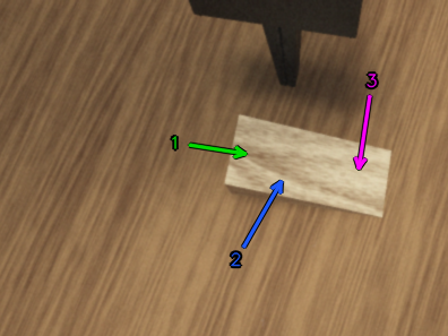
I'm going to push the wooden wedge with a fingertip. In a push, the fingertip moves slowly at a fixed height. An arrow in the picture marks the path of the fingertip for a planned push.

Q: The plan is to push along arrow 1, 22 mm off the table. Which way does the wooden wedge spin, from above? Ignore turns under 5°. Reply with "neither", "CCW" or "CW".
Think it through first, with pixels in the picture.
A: The push goes from (190, 145) to (244, 153).
In the picture, it goes mostly right.
The center of mass is at (291, 165). Projected to the push's height, it's at (290, 160).
The push's line passes through the center of mass.
Pushing right, through the center of mass, slides it with almost no turn.
Answer: neither
